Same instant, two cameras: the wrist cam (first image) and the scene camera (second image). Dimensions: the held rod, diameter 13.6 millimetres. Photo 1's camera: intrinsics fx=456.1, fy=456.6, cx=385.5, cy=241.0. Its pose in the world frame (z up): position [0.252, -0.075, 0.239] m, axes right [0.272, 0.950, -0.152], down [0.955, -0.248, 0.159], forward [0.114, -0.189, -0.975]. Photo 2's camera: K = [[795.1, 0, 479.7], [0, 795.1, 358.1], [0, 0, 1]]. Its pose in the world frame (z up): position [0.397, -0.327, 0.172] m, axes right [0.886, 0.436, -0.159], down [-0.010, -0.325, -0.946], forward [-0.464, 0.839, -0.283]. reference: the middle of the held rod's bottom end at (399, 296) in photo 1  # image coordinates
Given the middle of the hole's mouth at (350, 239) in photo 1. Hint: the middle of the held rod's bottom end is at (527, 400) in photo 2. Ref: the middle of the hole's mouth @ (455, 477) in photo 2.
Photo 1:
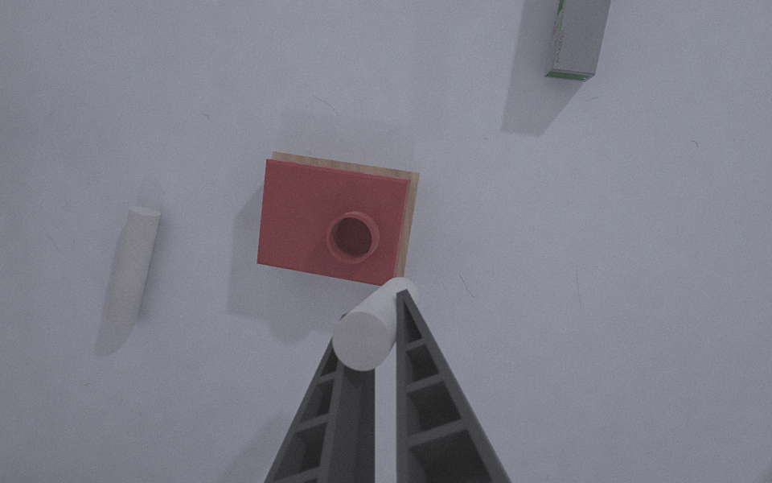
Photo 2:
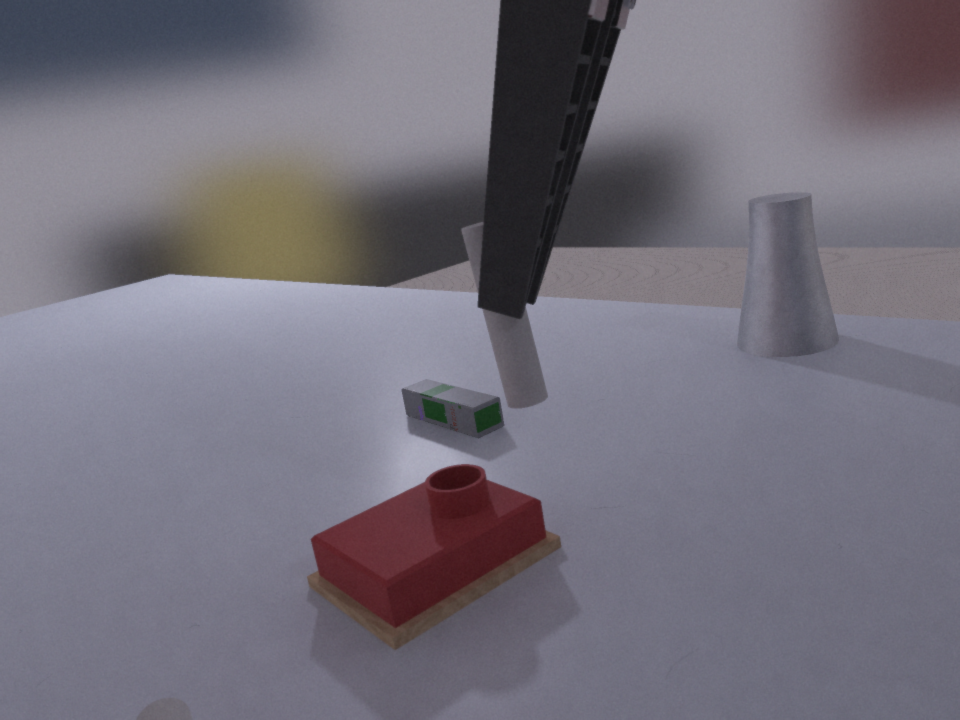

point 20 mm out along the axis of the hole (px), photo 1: (337, 247)
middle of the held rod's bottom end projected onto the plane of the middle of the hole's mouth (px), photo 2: (536, 458)
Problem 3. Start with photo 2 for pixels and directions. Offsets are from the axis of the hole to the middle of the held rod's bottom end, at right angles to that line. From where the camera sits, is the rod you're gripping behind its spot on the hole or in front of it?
Behind
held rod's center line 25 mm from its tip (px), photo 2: (509, 328)
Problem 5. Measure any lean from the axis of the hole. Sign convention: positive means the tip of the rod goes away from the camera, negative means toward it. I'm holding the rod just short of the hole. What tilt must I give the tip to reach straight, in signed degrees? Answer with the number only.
3
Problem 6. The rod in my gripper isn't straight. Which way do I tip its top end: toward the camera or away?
Toward the camera.
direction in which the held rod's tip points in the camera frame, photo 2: [0.25, 0.94, 0.23]
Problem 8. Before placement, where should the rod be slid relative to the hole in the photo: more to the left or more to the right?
It should be slid more to the left.
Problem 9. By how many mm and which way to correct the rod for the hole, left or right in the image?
28 mm left
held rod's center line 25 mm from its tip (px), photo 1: (387, 310)
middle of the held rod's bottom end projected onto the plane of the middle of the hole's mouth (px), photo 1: (406, 281)
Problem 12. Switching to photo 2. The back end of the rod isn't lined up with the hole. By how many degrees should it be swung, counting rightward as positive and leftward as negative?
+5°
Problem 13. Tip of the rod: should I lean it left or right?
Left.
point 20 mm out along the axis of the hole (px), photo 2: (444, 421)
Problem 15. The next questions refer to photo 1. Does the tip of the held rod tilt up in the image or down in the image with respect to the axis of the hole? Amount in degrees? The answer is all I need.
6° down
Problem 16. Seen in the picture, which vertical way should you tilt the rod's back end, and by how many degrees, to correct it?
Down, 6°
